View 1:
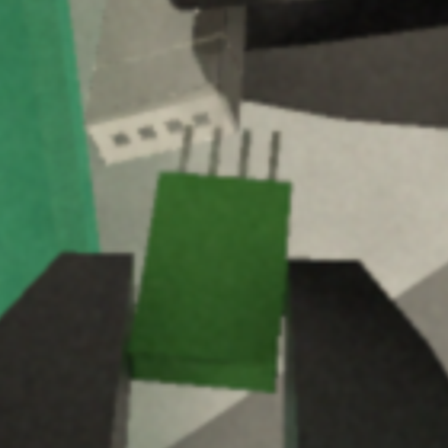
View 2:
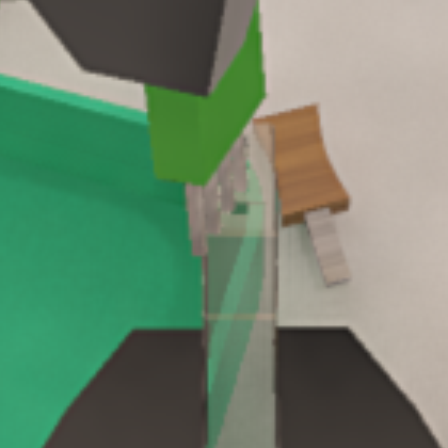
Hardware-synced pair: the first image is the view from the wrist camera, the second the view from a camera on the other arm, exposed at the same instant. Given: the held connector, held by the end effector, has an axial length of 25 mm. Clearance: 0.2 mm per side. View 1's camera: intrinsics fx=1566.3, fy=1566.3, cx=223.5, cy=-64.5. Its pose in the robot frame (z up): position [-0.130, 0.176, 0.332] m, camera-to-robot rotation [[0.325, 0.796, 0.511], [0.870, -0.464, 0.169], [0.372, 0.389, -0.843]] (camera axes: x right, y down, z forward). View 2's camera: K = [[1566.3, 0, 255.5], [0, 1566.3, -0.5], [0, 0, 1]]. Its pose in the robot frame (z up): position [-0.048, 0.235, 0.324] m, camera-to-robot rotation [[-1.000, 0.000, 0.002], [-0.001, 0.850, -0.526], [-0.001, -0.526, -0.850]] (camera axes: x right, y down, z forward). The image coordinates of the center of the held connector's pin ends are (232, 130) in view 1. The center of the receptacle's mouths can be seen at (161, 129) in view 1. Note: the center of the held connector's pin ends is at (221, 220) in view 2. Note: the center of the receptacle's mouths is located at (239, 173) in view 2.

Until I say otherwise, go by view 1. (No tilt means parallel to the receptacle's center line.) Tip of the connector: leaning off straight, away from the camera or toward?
Toward
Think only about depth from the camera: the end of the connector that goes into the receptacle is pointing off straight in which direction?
Toward the camera
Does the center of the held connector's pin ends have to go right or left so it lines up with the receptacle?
Left
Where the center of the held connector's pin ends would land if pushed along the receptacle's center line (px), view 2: (221, 230)
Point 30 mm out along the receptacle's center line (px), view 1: (128, 402)
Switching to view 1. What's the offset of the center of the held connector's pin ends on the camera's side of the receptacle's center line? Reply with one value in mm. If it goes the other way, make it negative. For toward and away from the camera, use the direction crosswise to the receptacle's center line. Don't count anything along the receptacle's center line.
1.5
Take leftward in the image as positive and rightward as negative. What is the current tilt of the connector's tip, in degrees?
-2°
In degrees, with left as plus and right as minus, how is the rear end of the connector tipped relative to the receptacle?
+2°
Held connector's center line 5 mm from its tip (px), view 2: (215, 159)
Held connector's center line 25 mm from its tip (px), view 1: (202, 371)
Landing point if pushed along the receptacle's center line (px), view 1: (233, 123)
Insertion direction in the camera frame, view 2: [0.00, 0.84, 0.54]
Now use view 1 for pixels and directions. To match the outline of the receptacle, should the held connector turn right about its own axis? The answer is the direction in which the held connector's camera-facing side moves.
No
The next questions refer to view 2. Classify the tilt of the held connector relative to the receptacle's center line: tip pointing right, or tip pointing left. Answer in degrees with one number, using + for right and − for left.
4
